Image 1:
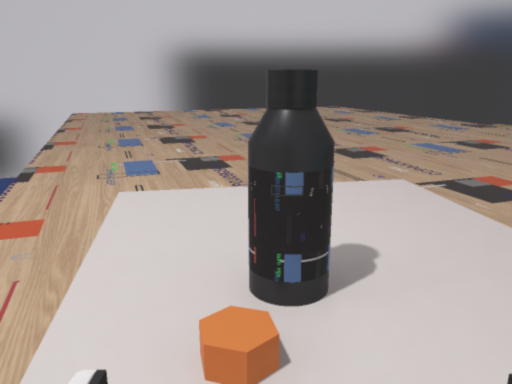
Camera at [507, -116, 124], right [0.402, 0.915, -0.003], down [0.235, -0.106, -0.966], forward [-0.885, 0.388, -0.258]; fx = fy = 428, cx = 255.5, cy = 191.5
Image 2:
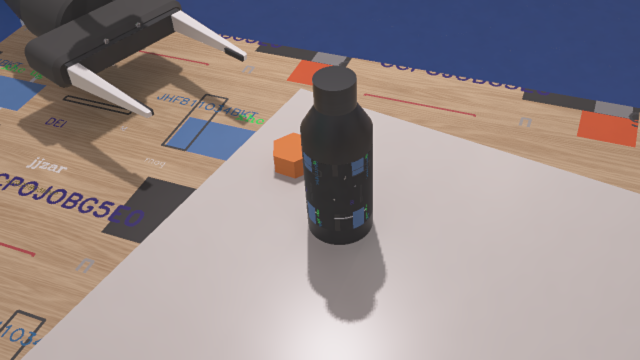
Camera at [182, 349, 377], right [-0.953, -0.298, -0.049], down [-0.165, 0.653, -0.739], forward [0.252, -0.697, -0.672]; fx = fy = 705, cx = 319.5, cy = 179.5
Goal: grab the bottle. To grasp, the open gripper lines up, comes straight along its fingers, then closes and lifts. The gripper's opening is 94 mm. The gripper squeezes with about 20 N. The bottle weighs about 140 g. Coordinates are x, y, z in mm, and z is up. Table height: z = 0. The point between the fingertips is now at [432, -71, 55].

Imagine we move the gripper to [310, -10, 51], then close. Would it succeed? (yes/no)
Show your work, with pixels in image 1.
Open fingertips: [202, 215] and [375, 215]
Their height above the table: 51 mm
Way in: clear.
The fingers overlap it by 7 mm from their tips.
They meet a corner or a slope.
That's too steep for friction to hold.
Answer: no
